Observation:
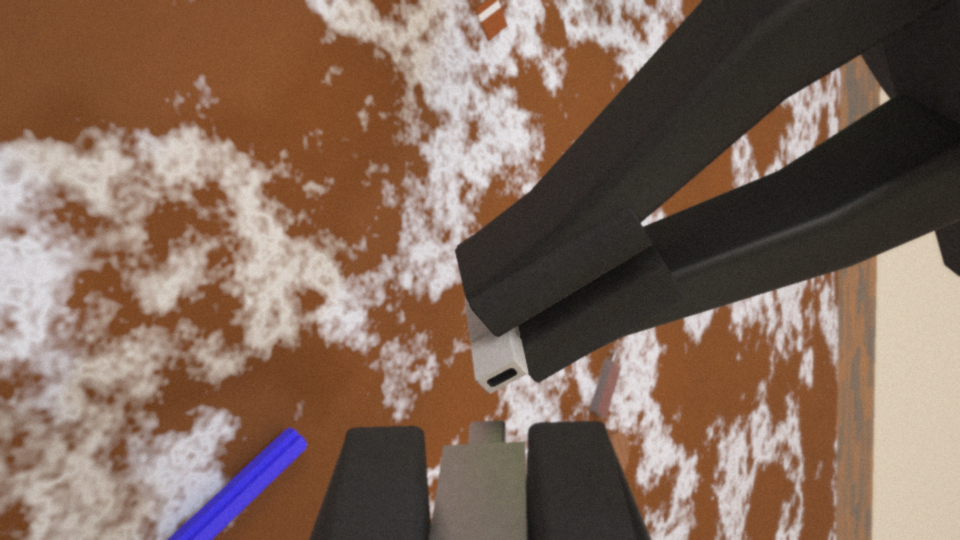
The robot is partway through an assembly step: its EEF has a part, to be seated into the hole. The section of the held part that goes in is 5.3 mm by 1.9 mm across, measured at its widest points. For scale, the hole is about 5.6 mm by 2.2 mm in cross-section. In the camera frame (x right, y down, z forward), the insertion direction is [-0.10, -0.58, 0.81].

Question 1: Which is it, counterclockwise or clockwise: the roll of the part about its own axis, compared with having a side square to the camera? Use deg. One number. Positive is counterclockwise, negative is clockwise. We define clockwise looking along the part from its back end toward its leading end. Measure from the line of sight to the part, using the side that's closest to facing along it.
8
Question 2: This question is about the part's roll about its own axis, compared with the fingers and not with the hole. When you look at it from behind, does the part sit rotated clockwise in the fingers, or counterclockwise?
counterclockwise
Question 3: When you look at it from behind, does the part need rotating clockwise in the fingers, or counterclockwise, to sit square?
clockwise
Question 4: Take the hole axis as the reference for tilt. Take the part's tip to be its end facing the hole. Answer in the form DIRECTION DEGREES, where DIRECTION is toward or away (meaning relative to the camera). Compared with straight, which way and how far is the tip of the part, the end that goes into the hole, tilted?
away 14
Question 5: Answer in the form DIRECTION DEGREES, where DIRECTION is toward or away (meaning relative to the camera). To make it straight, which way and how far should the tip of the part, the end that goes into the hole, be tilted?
toward 14
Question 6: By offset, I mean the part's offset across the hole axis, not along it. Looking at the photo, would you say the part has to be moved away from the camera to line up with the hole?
Yes
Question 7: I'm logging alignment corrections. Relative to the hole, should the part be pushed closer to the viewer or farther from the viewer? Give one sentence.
It should be pushed farther from the viewer.
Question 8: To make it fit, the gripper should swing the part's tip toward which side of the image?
Left
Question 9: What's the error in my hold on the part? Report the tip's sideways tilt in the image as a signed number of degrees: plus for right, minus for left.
7°
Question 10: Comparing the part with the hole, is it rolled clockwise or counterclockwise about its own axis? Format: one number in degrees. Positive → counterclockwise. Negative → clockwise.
-28
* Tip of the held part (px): (488, 426)
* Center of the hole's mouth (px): (502, 377)
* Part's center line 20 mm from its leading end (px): (482, 525)
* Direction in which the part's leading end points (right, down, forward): [0.05, -0.39, 0.92]
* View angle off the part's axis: 36°
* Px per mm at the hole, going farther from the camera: 4.1
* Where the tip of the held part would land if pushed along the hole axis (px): (477, 348)
